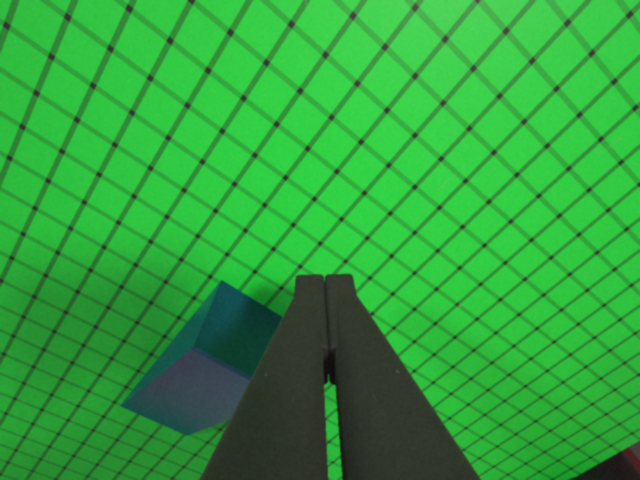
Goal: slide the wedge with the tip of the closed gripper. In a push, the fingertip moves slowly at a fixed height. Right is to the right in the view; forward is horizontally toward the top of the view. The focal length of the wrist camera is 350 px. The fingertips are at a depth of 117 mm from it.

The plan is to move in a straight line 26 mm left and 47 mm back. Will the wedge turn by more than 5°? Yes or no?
Yes

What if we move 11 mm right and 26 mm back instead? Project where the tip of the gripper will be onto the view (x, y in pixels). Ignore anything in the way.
[354, 348]

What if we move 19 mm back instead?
[323, 335]

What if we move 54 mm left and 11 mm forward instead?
[154, 262]

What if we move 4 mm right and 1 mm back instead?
[335, 292]

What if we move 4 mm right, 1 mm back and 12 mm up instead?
[338, 316]

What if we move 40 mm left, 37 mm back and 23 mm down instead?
[229, 333]

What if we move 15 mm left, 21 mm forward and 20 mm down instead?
[281, 211]

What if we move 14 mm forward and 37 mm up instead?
[330, 335]
